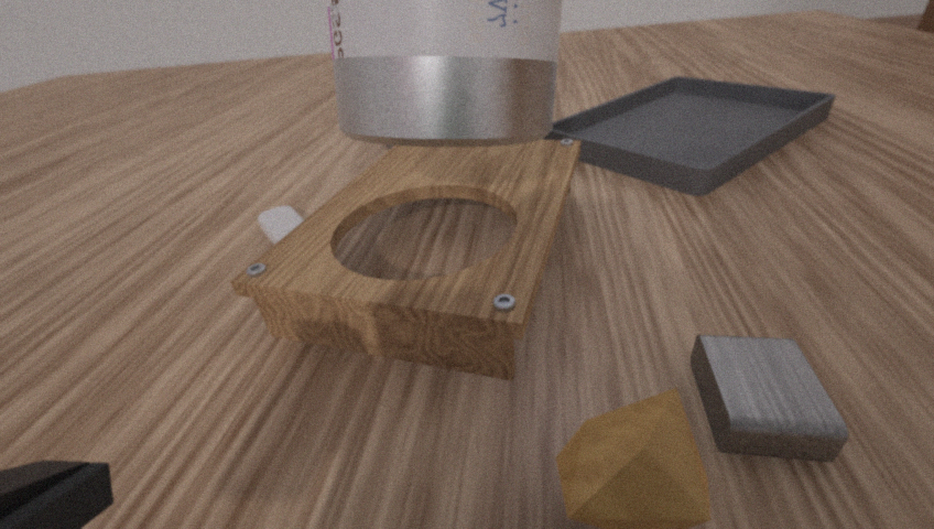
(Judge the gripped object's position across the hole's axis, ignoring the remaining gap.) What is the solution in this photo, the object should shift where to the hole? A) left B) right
A

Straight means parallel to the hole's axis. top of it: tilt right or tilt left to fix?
left

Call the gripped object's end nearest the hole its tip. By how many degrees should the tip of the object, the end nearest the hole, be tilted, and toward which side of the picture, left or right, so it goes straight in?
7° to the right

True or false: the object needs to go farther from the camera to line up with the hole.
True

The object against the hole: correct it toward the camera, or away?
away

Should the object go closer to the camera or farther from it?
Farther

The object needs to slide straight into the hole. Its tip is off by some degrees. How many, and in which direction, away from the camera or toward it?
12 degrees, toward the camera.

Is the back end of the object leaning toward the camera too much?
No
